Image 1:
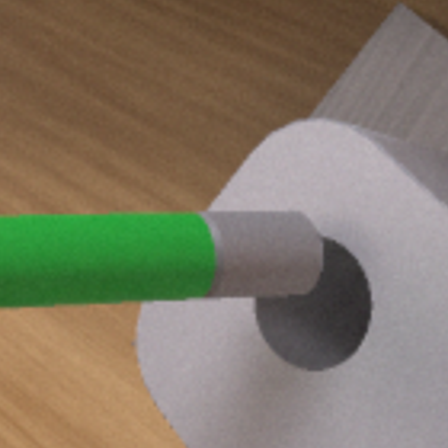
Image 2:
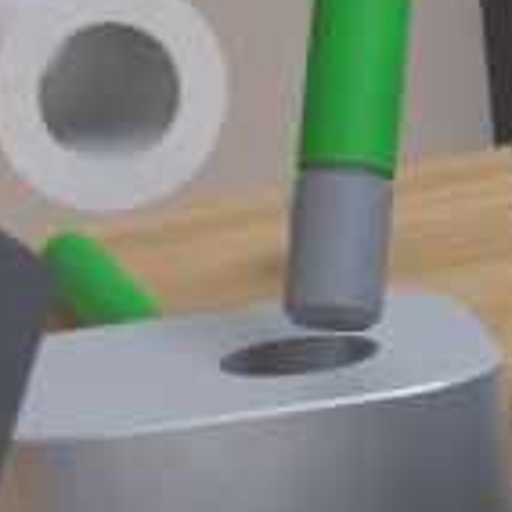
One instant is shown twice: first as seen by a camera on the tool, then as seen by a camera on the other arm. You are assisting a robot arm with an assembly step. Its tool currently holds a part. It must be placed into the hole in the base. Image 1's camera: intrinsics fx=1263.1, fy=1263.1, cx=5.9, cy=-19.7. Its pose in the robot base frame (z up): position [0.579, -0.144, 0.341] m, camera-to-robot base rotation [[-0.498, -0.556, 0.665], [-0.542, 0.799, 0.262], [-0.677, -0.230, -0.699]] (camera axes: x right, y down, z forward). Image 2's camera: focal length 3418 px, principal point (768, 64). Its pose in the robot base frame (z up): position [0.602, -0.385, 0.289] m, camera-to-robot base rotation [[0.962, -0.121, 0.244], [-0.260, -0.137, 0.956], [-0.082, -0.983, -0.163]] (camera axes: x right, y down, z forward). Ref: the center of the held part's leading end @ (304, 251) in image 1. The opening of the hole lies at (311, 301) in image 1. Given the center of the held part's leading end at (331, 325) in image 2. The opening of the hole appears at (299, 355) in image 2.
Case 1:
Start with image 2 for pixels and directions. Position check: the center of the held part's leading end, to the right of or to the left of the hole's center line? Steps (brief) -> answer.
Leading end at (331, 325), hole at (299, 355)
Gap along the axis ≈ 3.2 mm
Pushed straight in, it lands at (335, 362)
Its miss has a component of 34.7 px to the right
Scale that way ≈ 11.95 px/mm
Offset = 34.7 / 11.95 = 2.9 mm
So: Right
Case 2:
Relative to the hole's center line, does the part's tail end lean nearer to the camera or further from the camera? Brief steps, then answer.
If it were straight, the part would be seen about 77° from end-on
It's seen about 100° from end-on
Its tail end leans 100 - 77 = 23° further from the camera, so its leading end points nearer to the camera
So: Further
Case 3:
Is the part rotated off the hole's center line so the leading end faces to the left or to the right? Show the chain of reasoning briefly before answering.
Leading end at (331, 325)
20 mm back along its center line: (353, 94)
If it were straight, that would be at (306, 90)
The difference has a component of 47.3 px to the right
At about 11.99 px/mm, that's 47.3 / 11.99 = 3.9 mm
Its tail end leans asin(3.9 / 20) = 11° that way, so its leading end points to the left
So: Left
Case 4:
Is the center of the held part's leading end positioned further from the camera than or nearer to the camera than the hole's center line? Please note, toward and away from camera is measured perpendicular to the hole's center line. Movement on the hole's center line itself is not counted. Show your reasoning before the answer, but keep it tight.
Image 2: leading end at (331, 325), hole at (299, 355)
Image 1: leading end at (304, 251), hole at (311, 301)
Let g be the gap along the axis, d the offset away from image 2's camera, and s the offset to the right in image 2
s ≈ 2.9 mm
In image 2 it looks 2.2 mm out along the axis: 0.97 g + 0.23 d = 2.2
In image 1 it looks -4.9 mm across the axis (down is positive): 0.7 d - 0.72 s = -4.9
Solving: g = 3.2 mm, d = -4.0 mm
So: Nearer
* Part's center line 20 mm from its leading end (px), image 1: (130, 257)
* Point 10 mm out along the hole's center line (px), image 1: (259, 296)
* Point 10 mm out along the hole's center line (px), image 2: (287, 240)
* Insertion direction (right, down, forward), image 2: [0.08, 0.98, 0.16]
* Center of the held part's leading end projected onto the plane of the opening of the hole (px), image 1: (320, 254)
